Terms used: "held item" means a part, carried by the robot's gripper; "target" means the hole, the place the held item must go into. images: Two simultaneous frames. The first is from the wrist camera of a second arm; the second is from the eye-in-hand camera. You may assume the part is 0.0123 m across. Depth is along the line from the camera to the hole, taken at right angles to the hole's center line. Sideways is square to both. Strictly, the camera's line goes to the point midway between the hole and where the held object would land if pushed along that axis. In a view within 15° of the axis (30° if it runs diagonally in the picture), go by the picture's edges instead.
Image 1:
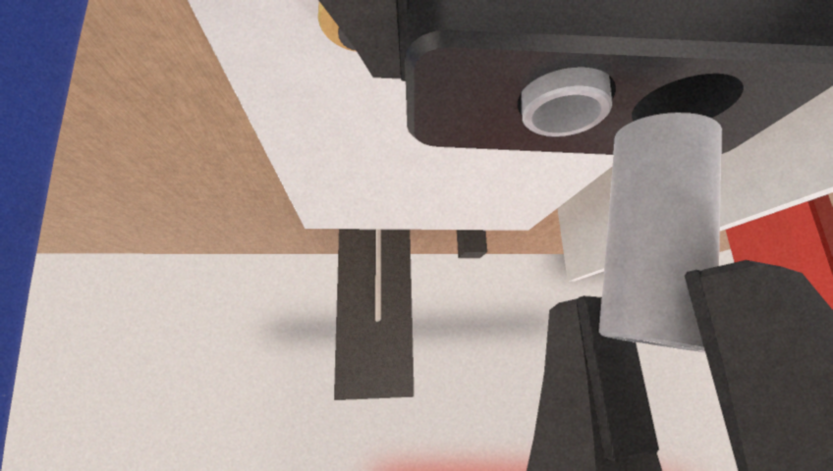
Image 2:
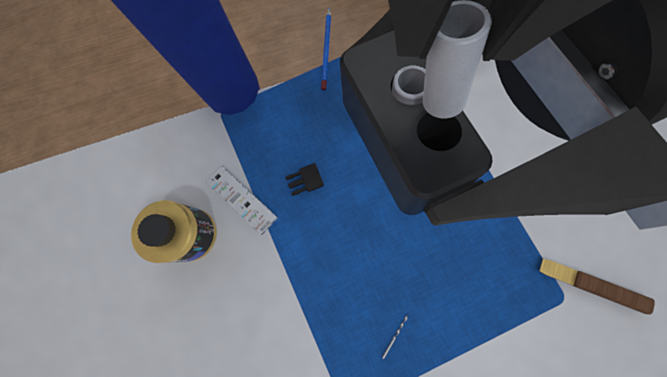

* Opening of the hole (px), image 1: (684, 105)
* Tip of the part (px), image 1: (664, 137)
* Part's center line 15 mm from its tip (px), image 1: (659, 243)
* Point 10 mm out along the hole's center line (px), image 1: (694, 165)
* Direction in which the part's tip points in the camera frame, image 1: [0.18, -0.96, 0.20]
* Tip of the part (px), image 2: (444, 100)
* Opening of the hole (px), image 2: (439, 130)
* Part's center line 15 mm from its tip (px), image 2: (451, 63)
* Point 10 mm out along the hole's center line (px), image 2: (448, 114)
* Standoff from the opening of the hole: 0.0073 m
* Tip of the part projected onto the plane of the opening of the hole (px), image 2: (438, 112)
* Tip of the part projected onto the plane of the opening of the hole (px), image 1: (657, 91)
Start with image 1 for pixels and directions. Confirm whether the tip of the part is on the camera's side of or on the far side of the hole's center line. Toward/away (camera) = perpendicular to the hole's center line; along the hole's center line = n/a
Camera's side
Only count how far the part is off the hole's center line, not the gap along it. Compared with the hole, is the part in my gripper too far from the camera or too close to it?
It's too close to the camera.
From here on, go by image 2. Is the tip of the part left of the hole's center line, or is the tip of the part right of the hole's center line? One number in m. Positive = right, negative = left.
-0.0028
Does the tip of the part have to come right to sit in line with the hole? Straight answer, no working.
Yes
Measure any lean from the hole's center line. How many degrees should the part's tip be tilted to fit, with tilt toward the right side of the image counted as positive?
-8.8°
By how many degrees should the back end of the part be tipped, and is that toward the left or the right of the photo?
8.8°, toward the right.
